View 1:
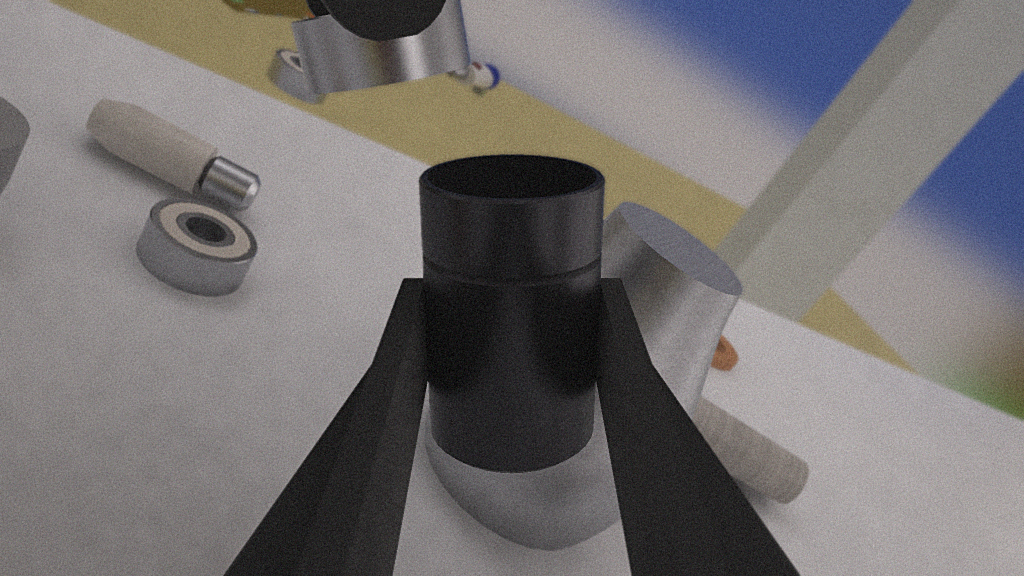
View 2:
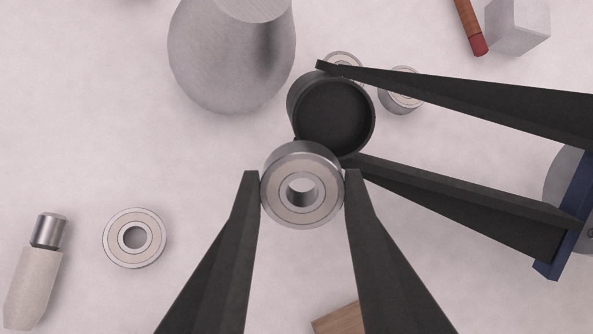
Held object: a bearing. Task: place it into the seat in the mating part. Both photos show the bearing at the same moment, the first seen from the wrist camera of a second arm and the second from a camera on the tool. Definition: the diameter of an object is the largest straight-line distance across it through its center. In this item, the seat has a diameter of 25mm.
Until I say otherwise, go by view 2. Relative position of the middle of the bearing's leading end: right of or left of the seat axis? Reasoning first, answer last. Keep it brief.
Leading end at (302,178), seat at (334,120)
Gap along the axis ≈ 13.2 mm
Pushed straight in, it lands at (298,167)
Its miss has a component of 34.9 px left
Scale that way ≈ 3.02 px/mm
Offset = 34.9 / 3.02 = 11.6 mm
So: left

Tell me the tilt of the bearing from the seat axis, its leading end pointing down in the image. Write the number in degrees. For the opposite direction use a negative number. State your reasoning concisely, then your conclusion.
Leading end at (302,178)
10 mm back along its center line: (302,193)
If it were straight, that would be at (304,188)
The difference has a component of 4.7 px down in the image
At about 3.36 px/mm, that's 4.7 / 3.36 = 1.4 mm
Its tail end leans asin(1.4 / 10) = 8° that way, so its leading end points up in the image
So: -8

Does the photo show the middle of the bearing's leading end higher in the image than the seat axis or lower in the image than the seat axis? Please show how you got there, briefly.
Leading end at (302,178), seat at (334,120)
Gap along the axis ≈ 13.2 mm
Pushed straight in, it lands at (298,167)
Its miss has a component of 46.3 px down in the image
Scale that way ≈ 2.98 px/mm
Offset = 46.3 / 2.98 = 15.5 mm
So: lower

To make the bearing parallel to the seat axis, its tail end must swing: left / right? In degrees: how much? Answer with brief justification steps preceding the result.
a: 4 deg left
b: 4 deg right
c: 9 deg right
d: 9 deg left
Leading end at (302,178)
10 mm back along its center line: (302,193)
If it were straight, that would be at (304,188)
The difference has a component of 2.6 px left
At about 3.52 px/mm, that's 2.6 / 3.52 = 0.7 mm
Its tail end leans asin(0.7 / 10) = 4° that way, so its leading end points right
So: b
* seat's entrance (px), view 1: (512,174)
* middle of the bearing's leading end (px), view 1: (390,77)
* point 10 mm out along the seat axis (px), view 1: (512,106)
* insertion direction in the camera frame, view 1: [0.00, 0.92, 0.39]
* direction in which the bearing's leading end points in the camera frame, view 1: [0.16, 0.92, 0.36]
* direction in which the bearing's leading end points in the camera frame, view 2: [0.01, -0.39, 0.92]
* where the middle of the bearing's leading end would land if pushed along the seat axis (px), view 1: (395,163)

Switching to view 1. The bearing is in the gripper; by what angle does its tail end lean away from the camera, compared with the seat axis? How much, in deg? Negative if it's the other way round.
2
